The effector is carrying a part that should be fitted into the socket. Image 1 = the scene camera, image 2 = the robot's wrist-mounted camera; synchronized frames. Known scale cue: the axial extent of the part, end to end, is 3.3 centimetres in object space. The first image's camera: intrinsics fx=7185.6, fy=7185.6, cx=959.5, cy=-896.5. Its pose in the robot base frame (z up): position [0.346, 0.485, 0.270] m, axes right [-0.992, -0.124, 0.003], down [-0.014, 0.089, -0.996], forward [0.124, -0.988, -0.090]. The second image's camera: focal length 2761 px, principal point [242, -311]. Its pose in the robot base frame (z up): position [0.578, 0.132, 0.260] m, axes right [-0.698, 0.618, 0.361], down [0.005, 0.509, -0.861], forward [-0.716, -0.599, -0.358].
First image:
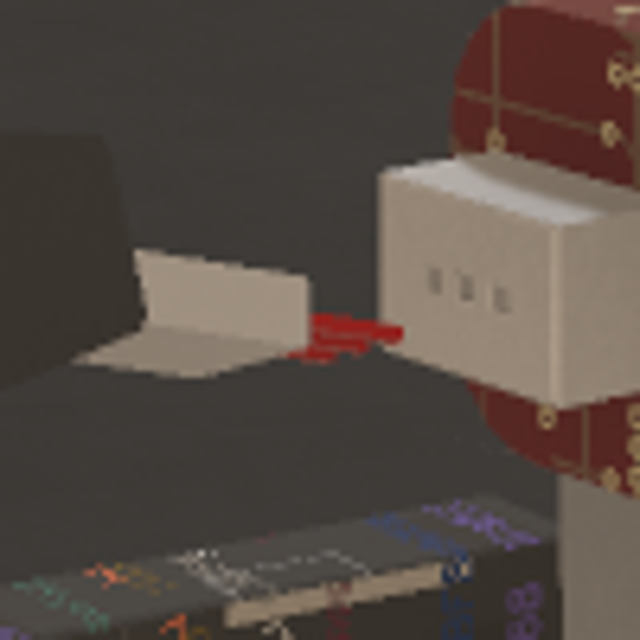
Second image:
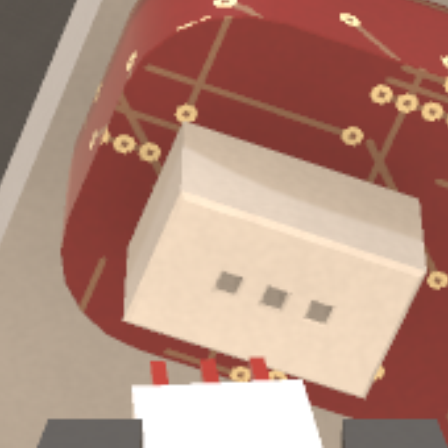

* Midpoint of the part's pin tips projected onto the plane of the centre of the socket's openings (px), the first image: [430, 331]
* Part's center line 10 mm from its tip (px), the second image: [218, 420]
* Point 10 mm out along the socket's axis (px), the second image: [275, 385]
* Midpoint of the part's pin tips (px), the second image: [207, 366]
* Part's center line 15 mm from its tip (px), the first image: [178, 317]

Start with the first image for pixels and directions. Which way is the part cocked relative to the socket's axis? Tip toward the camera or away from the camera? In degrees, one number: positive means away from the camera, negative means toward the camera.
4

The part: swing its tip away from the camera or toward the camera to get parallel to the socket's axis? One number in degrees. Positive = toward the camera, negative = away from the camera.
4
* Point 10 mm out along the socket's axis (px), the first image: [340, 316]
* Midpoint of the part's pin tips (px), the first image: [364, 345]

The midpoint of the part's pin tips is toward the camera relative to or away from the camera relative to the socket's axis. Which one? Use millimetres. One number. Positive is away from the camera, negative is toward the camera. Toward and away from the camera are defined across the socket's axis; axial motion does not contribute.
4.7
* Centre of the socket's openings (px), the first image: [465, 290]
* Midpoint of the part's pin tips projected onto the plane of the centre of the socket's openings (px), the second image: [208, 321]
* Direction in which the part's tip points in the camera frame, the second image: [-0.09, -0.12, 0.99]
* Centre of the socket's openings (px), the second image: [274, 299]

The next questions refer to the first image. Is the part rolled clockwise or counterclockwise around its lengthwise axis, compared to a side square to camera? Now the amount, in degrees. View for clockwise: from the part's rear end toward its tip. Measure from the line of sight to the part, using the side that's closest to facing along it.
Counterclockwise, 15°

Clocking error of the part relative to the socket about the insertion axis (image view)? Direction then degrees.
CCW 21 deg

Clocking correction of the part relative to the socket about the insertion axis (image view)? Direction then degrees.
CW 21 deg

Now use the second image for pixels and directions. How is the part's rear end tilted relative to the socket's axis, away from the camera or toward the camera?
Toward

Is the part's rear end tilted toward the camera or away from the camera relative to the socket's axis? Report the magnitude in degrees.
Toward, 16°

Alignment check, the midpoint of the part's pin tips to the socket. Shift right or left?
Right

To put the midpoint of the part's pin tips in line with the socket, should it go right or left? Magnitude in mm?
Right, 4.8 mm
